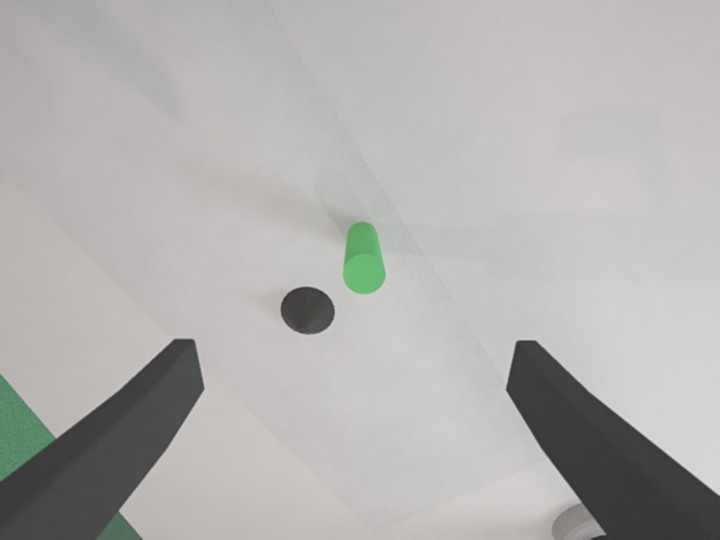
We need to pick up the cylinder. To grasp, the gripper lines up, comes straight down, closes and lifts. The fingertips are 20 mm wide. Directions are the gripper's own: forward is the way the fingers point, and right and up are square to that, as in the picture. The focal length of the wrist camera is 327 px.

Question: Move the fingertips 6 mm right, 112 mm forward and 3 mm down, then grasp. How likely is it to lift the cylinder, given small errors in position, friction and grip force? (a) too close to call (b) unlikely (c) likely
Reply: c

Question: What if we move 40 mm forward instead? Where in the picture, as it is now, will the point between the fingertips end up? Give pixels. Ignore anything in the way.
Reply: [356, 307]

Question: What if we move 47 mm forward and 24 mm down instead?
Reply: [356, 344]

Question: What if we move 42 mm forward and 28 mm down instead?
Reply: [356, 357]

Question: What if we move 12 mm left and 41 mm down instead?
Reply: [321, 459]

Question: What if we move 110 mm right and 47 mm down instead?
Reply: [651, 470]

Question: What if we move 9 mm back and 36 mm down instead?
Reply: [355, 473]

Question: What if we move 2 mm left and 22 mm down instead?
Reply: [350, 418]

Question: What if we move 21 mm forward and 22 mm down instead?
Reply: [355, 377]
